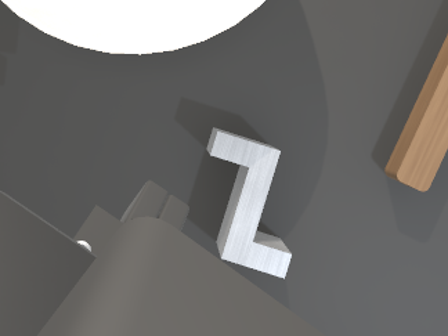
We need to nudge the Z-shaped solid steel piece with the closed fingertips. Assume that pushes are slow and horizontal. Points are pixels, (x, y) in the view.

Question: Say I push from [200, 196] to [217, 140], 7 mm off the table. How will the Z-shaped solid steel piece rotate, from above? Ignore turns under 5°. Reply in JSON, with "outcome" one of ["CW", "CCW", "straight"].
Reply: {"outcome": "CW"}

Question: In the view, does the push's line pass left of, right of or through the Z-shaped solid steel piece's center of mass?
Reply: Left of it

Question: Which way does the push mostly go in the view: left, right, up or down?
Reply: up
